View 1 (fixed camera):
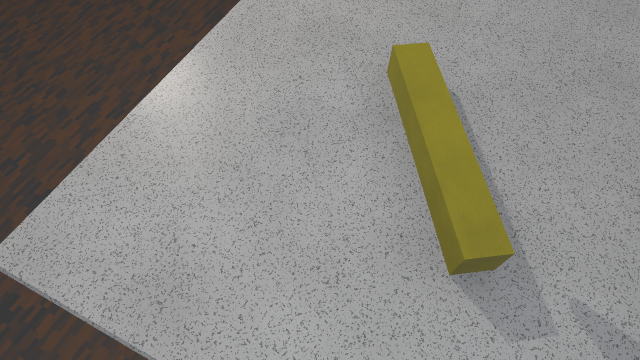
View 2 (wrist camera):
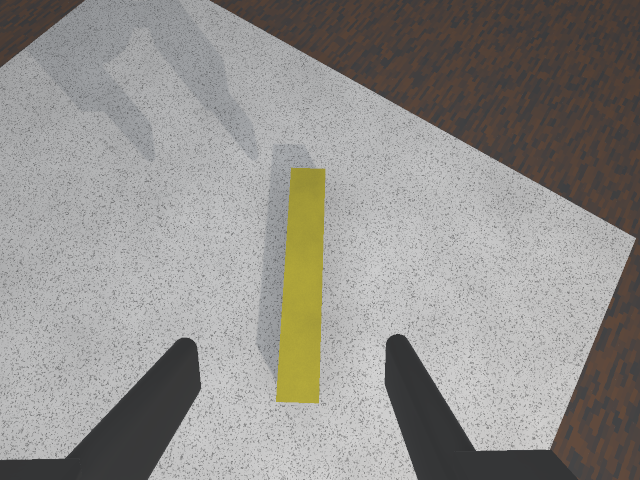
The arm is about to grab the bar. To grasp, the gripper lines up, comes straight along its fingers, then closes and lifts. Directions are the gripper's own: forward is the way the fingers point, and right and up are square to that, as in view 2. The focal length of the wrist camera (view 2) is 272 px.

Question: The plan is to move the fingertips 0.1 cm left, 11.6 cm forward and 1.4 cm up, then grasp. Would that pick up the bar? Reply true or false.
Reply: true

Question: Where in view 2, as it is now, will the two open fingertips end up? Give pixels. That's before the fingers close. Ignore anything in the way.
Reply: (260, 256) and (348, 255)
